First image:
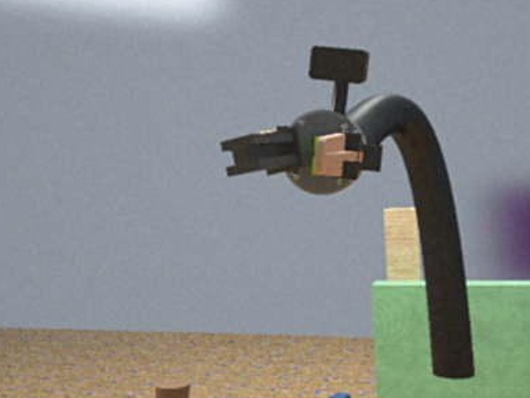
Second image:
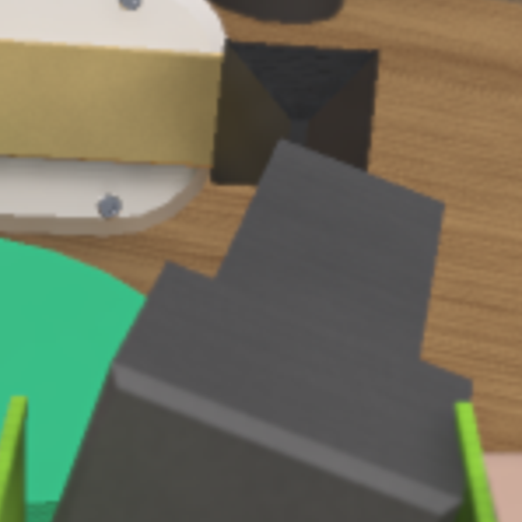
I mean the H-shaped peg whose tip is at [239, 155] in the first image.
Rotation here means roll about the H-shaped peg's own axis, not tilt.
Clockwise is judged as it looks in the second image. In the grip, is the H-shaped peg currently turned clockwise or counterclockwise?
Clockwise
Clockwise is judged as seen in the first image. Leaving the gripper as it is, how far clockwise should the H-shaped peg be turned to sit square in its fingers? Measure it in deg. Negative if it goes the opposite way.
18.8
